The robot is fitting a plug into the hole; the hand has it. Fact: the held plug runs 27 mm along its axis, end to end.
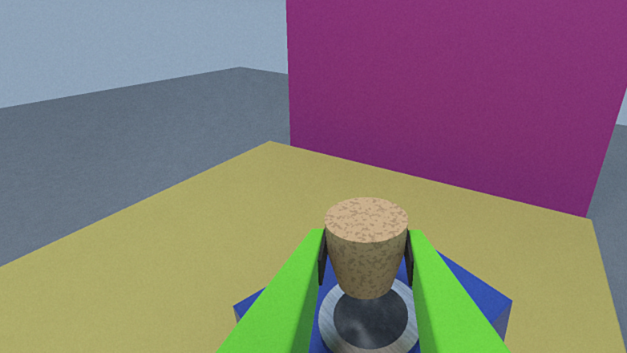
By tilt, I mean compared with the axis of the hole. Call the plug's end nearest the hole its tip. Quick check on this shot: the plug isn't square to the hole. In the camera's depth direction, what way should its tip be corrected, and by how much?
Away from the camera, 5.7°
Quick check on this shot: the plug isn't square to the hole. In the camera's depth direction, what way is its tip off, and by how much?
Toward the camera, 5.7°
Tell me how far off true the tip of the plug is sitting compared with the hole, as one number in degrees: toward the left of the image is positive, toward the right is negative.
1.8°
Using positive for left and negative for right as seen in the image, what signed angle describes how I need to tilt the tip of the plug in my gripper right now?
-1.8°
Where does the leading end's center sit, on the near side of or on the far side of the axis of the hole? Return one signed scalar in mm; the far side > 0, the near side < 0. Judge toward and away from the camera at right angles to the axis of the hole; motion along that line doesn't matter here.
6.0
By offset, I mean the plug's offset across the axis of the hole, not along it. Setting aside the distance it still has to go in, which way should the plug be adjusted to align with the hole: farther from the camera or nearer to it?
Nearer
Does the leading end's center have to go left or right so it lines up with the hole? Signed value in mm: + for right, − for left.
1.7
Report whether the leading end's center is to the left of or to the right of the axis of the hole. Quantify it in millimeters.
1.7 mm left
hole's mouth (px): [370, 313]
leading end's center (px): [365, 278]
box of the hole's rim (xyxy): [333, 283, 408, 349]
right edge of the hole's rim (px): [408, 312]
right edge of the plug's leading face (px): [393, 278]
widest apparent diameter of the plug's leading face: 56 px
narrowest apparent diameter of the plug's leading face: 39 px
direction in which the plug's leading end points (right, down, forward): [-0.02, 0.95, 0.31]
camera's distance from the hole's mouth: 15.2 cm
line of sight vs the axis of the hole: 39.0 deg
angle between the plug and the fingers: 90.0 deg
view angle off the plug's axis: 49.5 deg
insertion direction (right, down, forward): [0.01, 0.91, 0.41]
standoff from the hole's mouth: 12.1 mm
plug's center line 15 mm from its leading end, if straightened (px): [364, 248]
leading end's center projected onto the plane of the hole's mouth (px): [366, 300]
